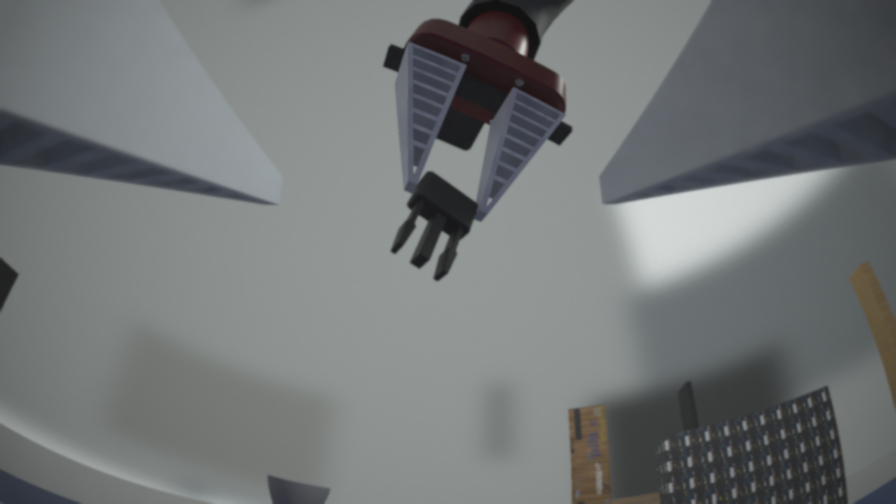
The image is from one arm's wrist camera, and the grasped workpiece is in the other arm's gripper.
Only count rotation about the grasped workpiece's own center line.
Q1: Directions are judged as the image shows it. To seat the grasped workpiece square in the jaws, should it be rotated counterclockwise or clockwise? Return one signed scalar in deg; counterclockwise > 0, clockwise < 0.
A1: +11.3
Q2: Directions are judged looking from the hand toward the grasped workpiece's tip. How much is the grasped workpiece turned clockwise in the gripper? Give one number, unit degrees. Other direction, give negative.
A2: -11.3
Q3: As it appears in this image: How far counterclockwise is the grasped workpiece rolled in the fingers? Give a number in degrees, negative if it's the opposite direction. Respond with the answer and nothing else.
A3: -11.3
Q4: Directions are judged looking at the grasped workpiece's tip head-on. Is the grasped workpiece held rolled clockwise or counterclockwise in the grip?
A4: Clockwise
